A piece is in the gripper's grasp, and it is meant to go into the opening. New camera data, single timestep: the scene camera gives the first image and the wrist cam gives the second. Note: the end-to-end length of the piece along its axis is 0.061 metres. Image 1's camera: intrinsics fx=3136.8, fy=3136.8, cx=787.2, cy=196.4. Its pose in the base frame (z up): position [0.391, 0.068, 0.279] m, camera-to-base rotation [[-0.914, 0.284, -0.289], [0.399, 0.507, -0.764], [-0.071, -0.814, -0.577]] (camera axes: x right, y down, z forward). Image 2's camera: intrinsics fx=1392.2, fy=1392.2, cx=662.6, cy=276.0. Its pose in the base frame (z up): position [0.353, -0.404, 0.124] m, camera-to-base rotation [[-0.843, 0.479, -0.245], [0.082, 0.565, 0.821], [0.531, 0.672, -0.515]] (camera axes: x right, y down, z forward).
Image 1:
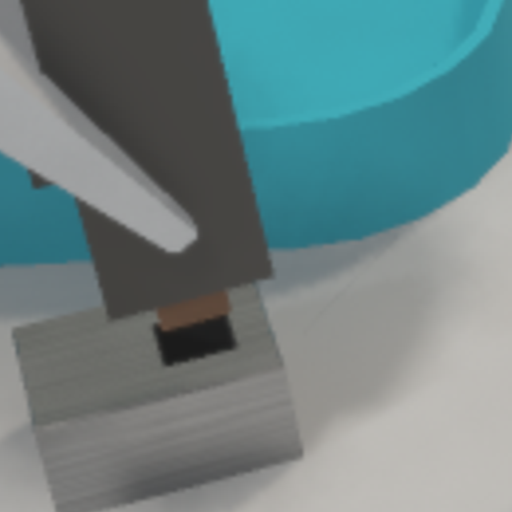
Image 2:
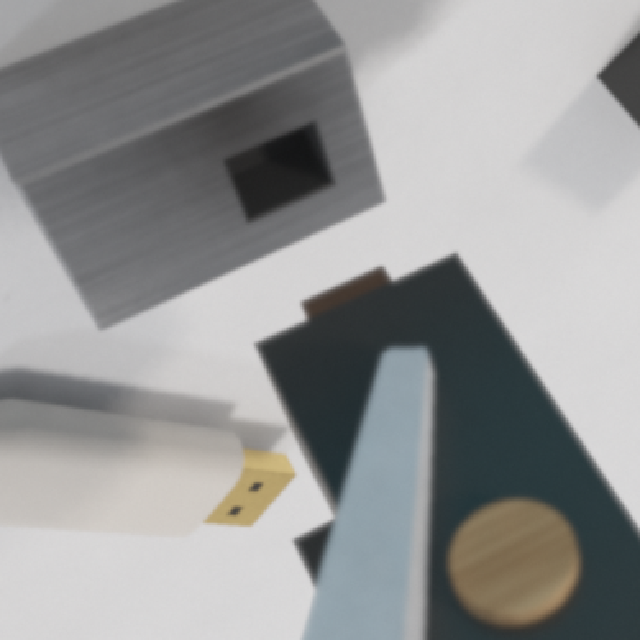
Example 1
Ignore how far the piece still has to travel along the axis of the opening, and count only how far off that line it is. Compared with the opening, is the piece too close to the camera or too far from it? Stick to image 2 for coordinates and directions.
Too far
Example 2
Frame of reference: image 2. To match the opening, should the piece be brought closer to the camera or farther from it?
Closer
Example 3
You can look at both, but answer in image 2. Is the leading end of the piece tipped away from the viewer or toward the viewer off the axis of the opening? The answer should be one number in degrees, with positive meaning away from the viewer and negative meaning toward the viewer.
2
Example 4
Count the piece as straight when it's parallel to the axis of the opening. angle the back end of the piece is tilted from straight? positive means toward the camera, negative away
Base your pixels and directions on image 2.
+2°
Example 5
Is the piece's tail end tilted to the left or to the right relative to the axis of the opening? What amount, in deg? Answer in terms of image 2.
1 degree left
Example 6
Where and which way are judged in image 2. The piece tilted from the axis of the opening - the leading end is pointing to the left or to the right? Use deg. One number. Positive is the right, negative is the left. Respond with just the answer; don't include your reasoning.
1
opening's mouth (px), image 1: [194, 336]
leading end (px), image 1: [191, 304]
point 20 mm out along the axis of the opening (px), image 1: [168, 220]
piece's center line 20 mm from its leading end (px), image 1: [159, 181]
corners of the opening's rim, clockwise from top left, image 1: [153, 325], [223, 307], [236, 347], [165, 365]
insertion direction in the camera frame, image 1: [0.07, 0.81, 0.58]
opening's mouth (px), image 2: [281, 173]
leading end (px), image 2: [349, 309]
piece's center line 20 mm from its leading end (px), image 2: [426, 441]
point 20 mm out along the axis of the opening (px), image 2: [359, 299]
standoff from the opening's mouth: 13 mm
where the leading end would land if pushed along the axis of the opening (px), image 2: [303, 232]
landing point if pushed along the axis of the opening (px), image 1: [208, 378]
